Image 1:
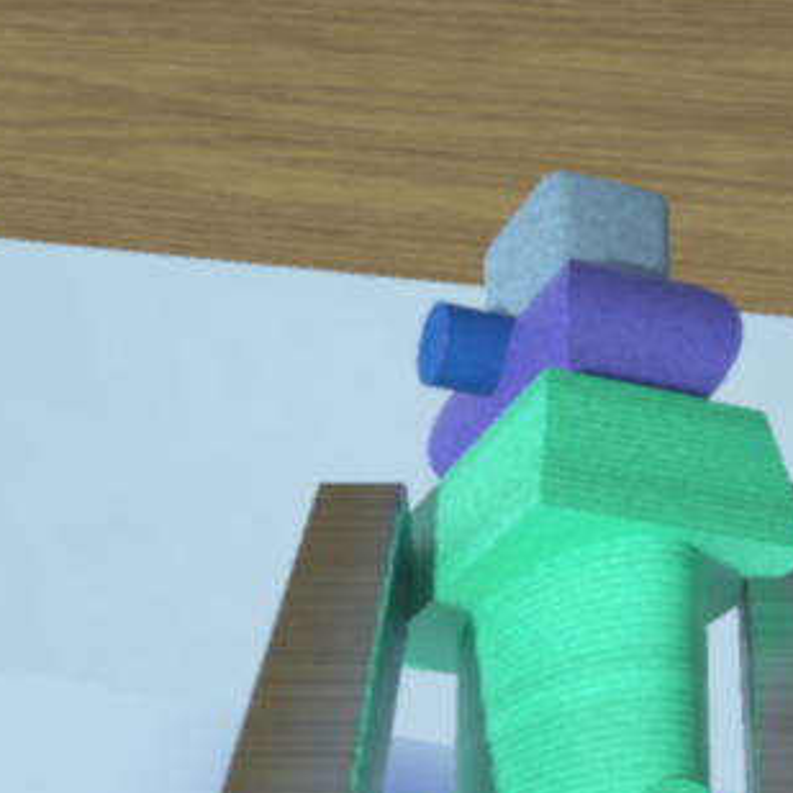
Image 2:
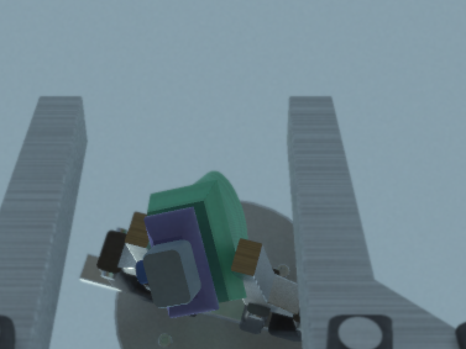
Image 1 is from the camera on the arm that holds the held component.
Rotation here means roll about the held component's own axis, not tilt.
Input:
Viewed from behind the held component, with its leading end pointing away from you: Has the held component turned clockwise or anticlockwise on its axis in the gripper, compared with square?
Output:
clockwise
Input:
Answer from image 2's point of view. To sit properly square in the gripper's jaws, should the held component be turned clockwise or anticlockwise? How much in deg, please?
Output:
25.8 degrees clockwise
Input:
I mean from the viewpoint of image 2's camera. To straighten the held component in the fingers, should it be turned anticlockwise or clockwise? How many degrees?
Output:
25.8 degrees clockwise
